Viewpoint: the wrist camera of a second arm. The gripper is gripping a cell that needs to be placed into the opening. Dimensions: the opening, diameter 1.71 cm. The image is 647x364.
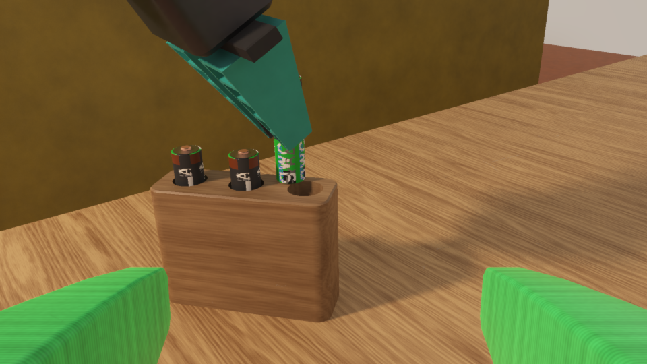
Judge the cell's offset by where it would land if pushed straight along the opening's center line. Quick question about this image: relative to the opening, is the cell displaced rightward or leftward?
It's displaced leftward.
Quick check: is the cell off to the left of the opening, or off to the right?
It's off to the left.
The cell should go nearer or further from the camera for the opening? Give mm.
Nearer, 11.7 mm.
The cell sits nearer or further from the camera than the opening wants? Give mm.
Further, 11.7 mm.
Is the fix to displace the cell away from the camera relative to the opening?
No
